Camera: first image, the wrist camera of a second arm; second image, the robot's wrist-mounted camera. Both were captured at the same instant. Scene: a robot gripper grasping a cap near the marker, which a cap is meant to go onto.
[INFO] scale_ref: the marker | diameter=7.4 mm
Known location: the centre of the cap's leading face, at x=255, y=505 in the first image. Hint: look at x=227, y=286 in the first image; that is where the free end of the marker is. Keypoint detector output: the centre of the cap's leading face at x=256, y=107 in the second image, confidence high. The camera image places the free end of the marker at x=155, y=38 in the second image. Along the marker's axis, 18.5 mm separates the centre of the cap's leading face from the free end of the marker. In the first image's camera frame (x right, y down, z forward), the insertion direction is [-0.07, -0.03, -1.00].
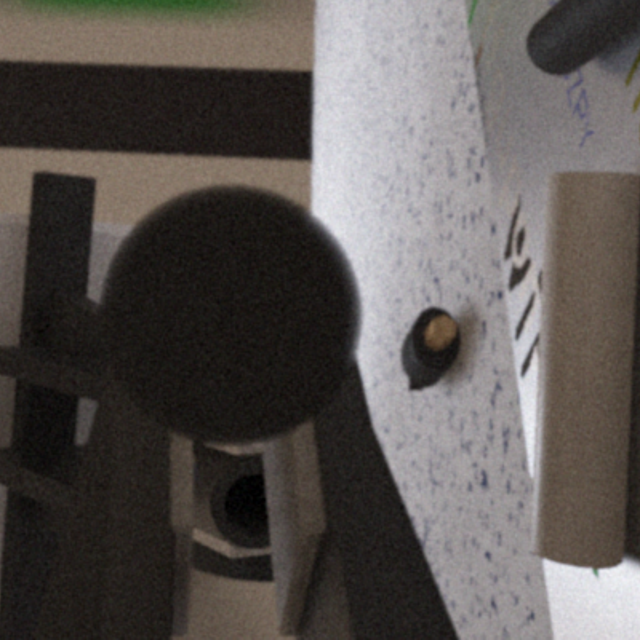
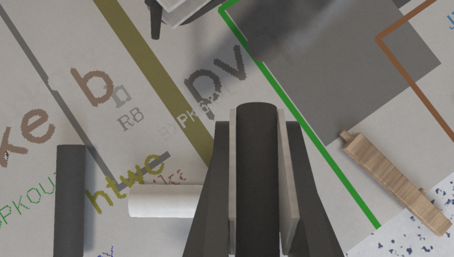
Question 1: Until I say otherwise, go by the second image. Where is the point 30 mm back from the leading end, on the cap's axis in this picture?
x=257, y=216
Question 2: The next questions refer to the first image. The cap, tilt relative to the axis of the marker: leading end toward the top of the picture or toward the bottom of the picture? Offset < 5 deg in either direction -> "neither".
neither
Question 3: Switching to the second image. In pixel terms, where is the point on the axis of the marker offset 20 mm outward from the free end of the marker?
x=152, y=109
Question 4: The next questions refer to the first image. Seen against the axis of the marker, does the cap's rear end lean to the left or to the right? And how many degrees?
Left, 5 deg
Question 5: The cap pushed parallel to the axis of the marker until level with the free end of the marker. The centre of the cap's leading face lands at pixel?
x=260, y=544
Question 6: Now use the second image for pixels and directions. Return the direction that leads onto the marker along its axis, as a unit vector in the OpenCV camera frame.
[0.00, -0.99, 0.13]
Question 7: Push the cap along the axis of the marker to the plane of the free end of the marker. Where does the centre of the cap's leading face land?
x=256, y=45
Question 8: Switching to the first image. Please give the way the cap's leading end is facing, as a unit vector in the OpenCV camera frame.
[0.02, -0.01, -1.00]
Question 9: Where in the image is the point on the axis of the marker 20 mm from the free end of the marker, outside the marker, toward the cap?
x=227, y=284
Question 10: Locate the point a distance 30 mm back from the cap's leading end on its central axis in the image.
x=231, y=457
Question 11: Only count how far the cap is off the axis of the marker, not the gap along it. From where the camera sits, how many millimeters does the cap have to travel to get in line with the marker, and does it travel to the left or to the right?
3.6 mm, to the left
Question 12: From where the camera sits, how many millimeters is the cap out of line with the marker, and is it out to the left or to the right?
3.6 mm, to the right
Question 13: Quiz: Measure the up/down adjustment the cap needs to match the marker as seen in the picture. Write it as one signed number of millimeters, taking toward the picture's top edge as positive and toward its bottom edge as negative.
+28.7 mm
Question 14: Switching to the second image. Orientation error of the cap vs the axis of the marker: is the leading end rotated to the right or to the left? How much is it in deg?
Right, 1 deg
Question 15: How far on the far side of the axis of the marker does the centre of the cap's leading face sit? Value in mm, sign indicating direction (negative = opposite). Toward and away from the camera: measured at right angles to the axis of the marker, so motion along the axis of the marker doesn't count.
3.4
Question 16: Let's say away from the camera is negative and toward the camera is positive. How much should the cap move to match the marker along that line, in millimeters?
+3.4 mm
